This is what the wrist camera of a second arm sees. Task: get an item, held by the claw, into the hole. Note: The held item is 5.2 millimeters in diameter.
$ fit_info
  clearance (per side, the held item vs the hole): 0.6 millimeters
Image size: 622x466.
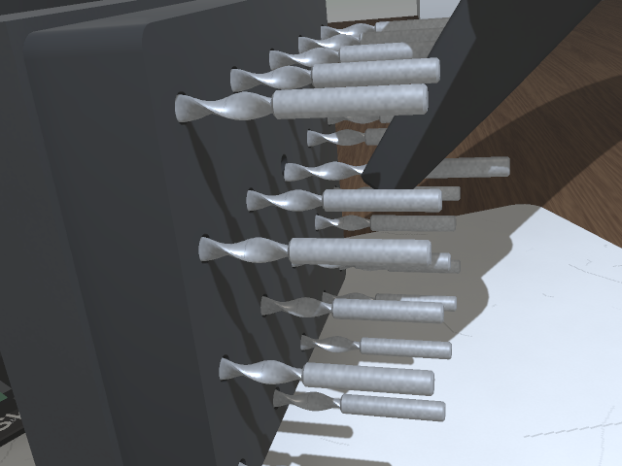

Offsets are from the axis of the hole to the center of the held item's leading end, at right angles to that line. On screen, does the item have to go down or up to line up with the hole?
Up
